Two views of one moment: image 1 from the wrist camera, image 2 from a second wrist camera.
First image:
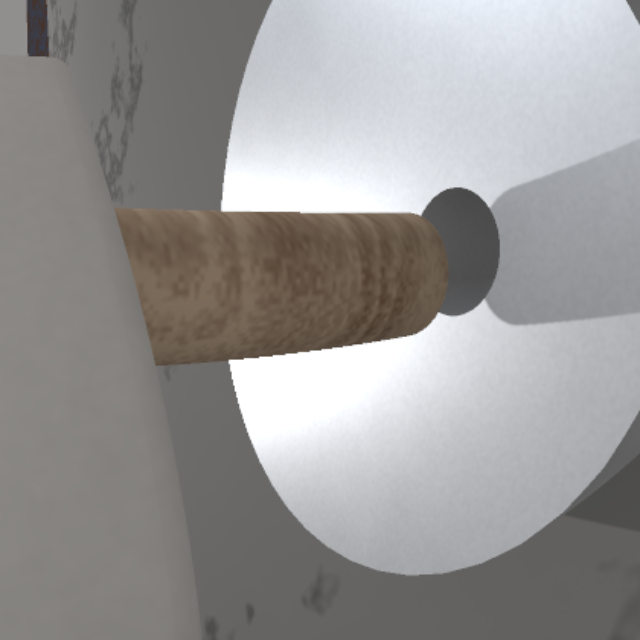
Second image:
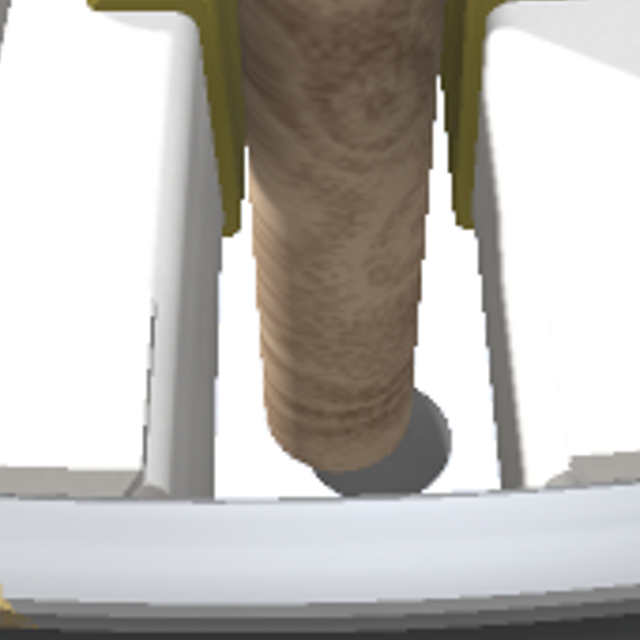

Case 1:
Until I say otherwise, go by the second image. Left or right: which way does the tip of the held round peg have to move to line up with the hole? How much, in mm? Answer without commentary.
4.1 mm right

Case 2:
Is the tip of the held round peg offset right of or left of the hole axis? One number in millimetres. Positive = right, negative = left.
-4.1

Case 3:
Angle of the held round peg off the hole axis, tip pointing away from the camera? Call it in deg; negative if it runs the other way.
2

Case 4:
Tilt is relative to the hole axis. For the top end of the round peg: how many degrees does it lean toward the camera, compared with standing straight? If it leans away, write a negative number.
+2°
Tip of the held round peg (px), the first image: (404, 274)
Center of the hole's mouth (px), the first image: (453, 251)
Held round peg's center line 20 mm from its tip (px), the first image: (288, 283)
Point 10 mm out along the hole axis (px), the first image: (406, 254)
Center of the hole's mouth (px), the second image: (378, 440)
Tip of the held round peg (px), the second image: (337, 408)
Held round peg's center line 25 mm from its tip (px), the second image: (338, 271)
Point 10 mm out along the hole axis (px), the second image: (377, 391)
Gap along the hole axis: 6.7 mm
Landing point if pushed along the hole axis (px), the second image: (339, 440)
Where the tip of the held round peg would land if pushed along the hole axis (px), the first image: (435, 272)
